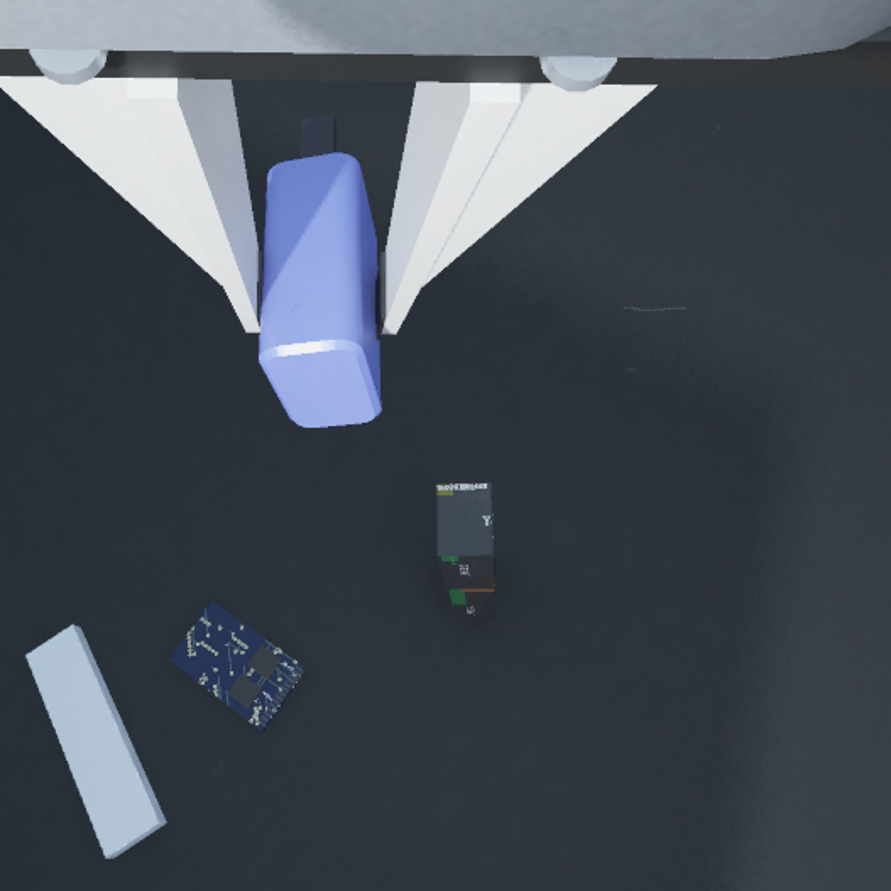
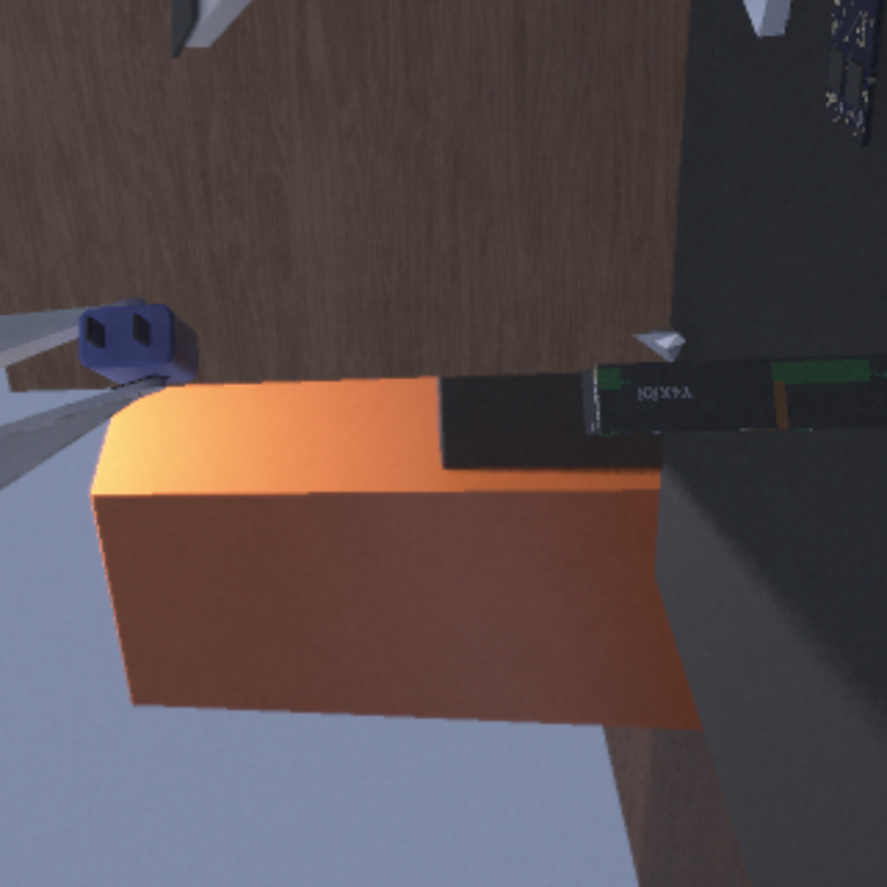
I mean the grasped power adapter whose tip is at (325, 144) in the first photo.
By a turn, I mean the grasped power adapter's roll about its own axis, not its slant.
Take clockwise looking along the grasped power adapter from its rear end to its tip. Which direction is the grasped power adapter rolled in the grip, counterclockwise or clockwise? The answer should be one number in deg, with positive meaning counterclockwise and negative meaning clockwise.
13
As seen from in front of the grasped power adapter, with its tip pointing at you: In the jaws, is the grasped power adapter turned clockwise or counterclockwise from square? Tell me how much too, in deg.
13 deg clockwise
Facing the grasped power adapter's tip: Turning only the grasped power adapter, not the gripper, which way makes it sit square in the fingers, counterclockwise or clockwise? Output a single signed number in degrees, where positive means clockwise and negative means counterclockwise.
-13
